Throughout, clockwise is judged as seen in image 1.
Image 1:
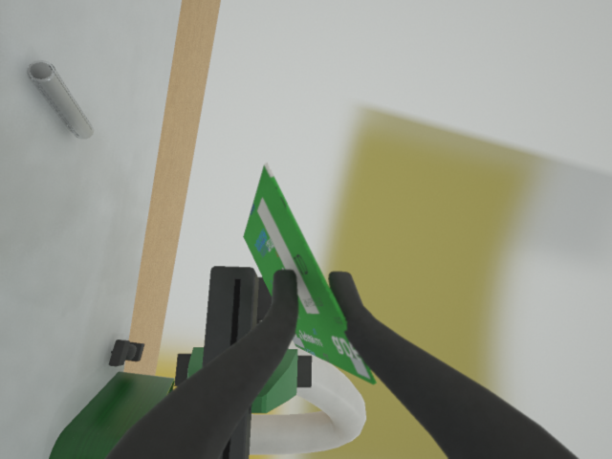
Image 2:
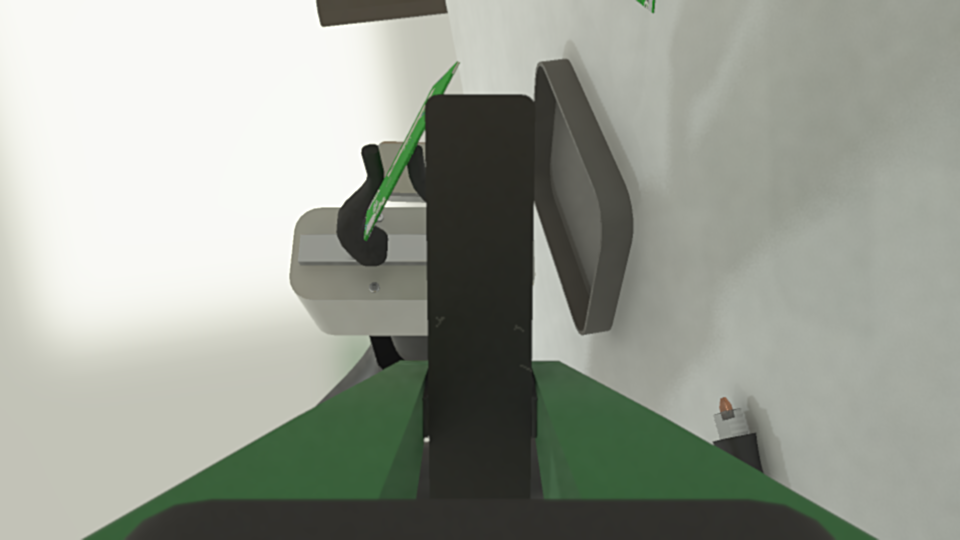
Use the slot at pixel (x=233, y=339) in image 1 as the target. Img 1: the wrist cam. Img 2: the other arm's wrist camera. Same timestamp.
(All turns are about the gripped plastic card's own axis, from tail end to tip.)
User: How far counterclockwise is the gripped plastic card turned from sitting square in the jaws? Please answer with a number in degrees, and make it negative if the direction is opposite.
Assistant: 29
